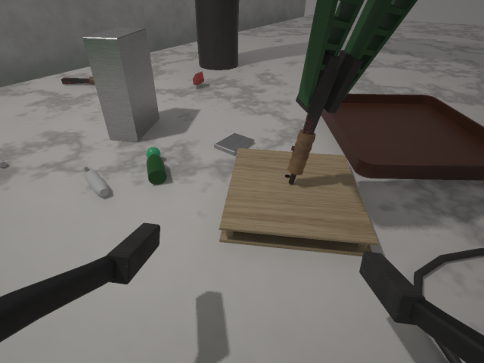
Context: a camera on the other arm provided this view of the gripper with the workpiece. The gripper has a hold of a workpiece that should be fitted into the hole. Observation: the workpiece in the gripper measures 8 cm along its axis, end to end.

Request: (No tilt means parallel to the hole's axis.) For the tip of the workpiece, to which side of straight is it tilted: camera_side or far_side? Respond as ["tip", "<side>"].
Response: ["tip", "camera_side"]
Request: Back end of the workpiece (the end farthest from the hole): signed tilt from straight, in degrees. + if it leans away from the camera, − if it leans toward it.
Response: 4.6°
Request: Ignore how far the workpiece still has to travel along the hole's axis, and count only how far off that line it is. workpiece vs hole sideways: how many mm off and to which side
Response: 3.0 mm, right
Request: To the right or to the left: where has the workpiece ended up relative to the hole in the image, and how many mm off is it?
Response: To the right, 3.0 mm
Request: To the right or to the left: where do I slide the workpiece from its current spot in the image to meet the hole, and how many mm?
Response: To the left, 3.0 mm
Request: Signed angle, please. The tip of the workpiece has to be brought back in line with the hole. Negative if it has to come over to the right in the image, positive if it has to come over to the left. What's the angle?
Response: -8.4°
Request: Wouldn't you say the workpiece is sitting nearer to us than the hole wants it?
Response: Yes
